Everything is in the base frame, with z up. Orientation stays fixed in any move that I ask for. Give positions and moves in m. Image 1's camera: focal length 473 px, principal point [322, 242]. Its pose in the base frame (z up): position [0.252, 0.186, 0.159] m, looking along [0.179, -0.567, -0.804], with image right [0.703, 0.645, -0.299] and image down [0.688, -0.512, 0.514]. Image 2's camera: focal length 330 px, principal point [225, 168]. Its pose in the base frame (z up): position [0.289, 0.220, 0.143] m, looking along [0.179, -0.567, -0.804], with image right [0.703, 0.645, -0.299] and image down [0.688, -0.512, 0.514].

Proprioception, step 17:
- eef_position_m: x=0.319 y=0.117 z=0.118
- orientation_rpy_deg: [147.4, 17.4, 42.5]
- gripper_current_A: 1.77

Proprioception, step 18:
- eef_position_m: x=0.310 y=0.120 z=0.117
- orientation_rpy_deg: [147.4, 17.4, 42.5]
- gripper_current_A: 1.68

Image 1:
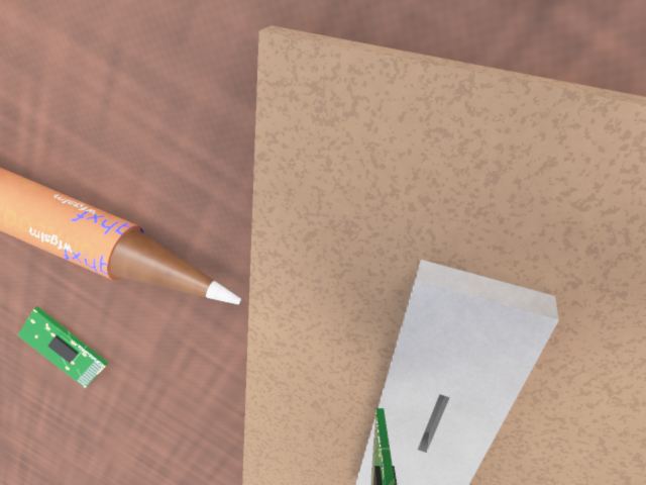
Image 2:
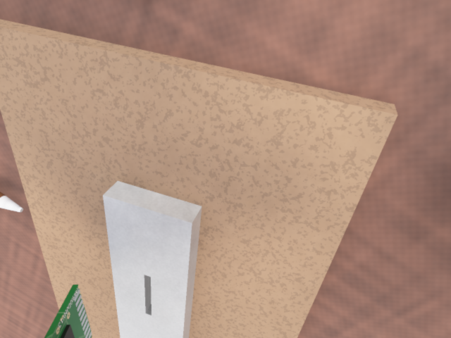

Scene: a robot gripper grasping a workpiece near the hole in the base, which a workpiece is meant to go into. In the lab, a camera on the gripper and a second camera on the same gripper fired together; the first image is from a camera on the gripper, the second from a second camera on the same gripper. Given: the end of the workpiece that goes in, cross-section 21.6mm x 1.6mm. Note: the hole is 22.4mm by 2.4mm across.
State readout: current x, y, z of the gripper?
x=0.310 y=0.120 z=0.117
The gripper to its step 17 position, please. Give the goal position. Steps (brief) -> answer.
Now at x=0.310 y=0.120 z=0.117
Move by x=0.009 y=-0.003 z=0.001
x: 0.310 + 0.009 = 0.319
y: 0.120 - 0.003 = 0.117
z: 0.117 + 0.001 = 0.118
=> x=0.319 y=0.117 z=0.118
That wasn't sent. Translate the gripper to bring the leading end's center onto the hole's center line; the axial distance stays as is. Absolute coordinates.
x=0.325 y=0.120 z=0.117
